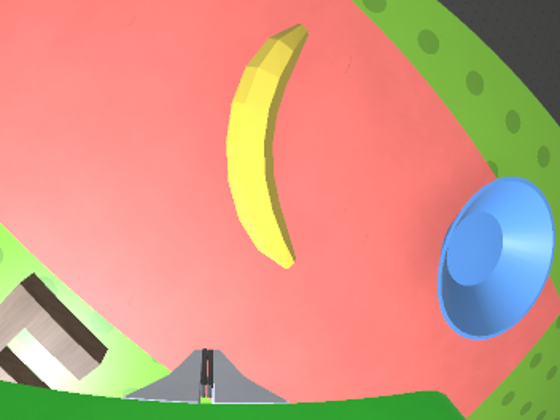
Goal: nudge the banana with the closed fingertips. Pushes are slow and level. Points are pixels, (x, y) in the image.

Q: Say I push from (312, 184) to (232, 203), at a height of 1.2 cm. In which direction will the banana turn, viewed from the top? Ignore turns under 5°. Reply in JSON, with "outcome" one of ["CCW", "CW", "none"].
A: {"outcome": "CW"}
